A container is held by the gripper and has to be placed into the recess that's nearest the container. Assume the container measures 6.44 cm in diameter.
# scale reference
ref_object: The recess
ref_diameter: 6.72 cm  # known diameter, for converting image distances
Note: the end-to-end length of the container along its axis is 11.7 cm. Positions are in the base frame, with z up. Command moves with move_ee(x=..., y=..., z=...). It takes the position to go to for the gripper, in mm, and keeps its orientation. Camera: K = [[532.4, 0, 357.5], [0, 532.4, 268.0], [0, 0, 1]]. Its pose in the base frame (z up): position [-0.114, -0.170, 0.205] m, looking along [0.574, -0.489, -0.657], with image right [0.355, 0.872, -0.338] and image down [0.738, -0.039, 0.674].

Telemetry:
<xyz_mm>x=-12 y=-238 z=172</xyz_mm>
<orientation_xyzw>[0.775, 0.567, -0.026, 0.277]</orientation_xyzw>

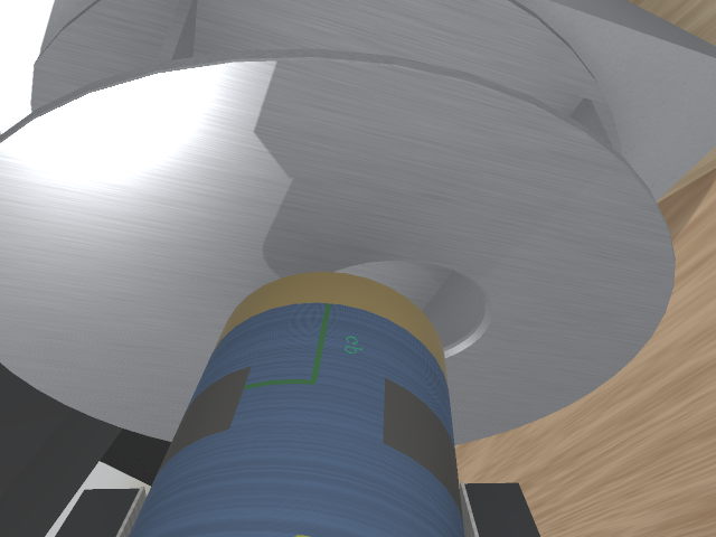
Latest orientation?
[0.775, 0.567, -0.026, 0.277]
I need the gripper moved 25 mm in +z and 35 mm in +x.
move_ee(x=23, y=-238, z=197)
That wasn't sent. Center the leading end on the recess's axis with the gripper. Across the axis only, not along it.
move_ee(x=14, y=-230, z=163)
